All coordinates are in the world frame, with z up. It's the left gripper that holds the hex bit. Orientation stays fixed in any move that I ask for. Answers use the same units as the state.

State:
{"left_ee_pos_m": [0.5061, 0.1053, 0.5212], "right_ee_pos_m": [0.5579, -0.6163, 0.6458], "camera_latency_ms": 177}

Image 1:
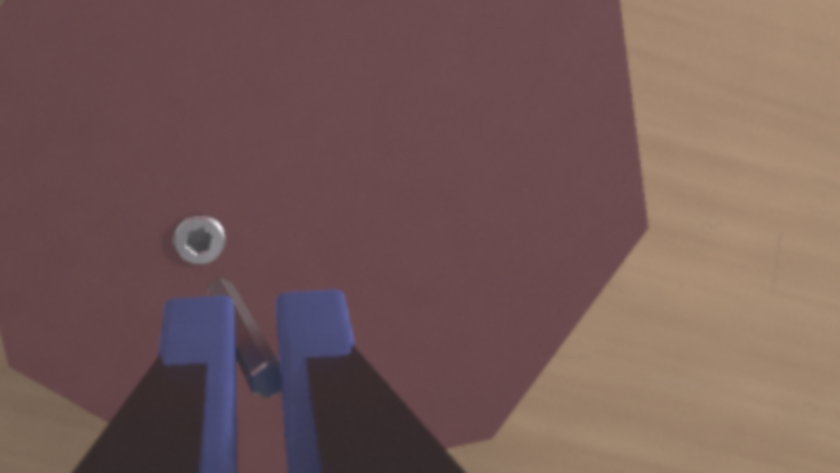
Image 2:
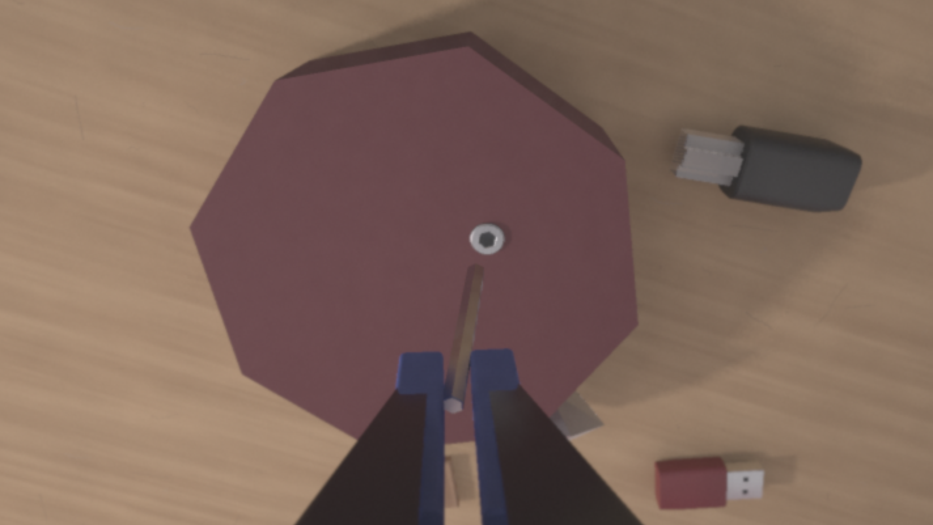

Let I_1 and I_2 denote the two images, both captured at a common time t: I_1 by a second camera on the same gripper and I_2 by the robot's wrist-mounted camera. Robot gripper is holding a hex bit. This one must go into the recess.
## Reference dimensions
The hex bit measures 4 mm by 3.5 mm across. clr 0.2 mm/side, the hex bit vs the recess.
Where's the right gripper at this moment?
[0.5579, -0.6163, 0.6458]
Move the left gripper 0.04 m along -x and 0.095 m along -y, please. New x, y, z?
[0.4661, 0.0103, 0.5212]
